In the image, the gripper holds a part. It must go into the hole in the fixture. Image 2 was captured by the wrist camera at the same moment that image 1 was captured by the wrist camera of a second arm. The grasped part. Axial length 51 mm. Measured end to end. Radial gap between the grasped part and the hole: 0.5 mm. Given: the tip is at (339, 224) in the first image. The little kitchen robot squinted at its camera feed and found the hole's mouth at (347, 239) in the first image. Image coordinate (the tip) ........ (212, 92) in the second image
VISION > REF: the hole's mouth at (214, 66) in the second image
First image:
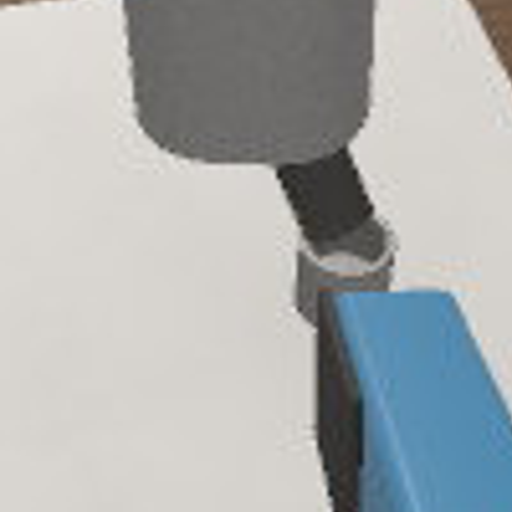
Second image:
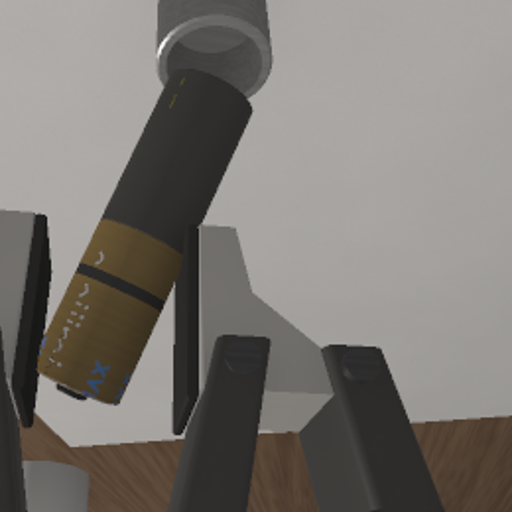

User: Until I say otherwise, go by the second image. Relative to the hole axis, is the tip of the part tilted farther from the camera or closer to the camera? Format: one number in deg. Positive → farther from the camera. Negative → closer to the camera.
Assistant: -24
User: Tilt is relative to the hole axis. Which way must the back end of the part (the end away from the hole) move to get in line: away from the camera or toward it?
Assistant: Toward it
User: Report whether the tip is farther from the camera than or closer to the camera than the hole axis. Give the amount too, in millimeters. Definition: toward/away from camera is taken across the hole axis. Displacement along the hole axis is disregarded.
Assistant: 2 mm farther
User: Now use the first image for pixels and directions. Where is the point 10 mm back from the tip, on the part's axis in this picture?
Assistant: (319, 178)
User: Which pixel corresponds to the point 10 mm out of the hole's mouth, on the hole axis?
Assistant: (351, 203)
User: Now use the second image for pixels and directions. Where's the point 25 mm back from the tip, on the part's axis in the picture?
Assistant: (145, 234)
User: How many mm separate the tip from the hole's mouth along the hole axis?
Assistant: 4 mm
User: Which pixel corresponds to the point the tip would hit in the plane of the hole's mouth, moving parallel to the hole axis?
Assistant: (211, 76)
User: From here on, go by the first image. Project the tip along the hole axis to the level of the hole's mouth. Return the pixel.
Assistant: (337, 237)
